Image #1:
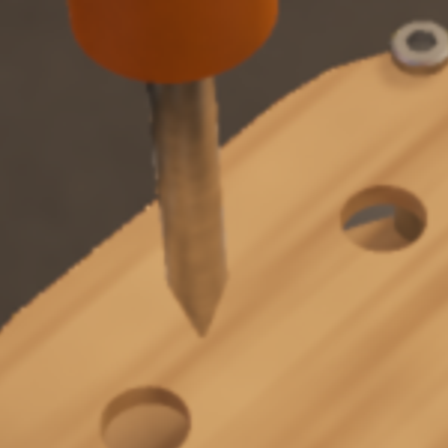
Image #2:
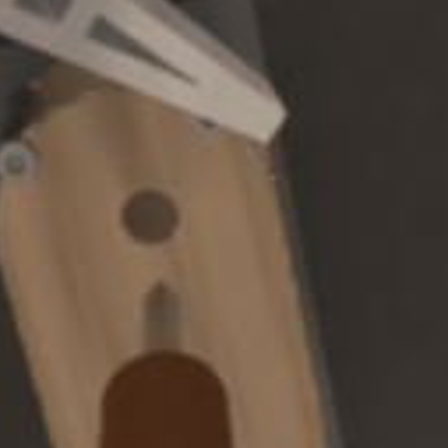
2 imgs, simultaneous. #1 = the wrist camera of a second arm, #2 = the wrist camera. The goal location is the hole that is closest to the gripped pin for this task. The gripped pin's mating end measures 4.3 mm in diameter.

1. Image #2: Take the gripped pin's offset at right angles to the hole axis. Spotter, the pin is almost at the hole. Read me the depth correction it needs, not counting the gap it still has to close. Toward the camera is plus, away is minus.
+6.1 mm
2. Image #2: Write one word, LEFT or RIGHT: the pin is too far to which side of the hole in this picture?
RIGHT
